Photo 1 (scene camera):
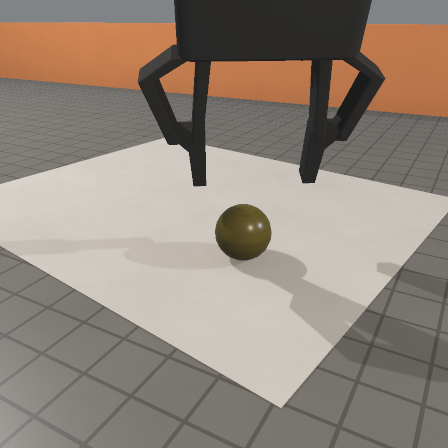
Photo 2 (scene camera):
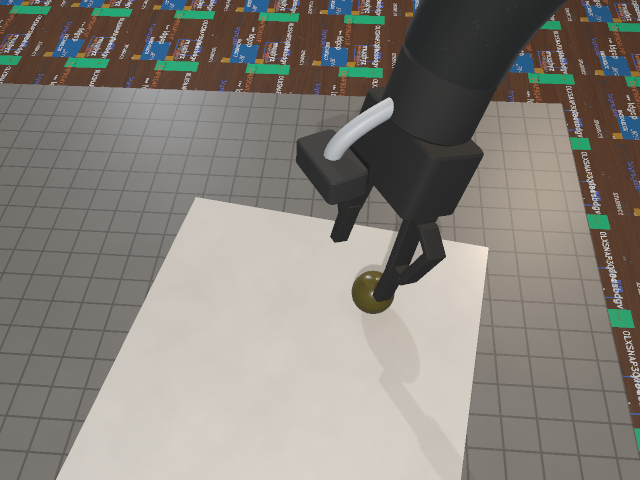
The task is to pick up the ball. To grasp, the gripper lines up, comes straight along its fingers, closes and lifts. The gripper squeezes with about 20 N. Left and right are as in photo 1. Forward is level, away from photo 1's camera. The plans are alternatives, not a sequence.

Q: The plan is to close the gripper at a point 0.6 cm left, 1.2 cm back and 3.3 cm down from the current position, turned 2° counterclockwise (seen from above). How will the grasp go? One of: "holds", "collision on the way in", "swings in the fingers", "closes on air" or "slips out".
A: holds

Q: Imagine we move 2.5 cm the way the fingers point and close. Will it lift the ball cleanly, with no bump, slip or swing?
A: No.

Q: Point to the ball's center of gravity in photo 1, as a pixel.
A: (243, 232)
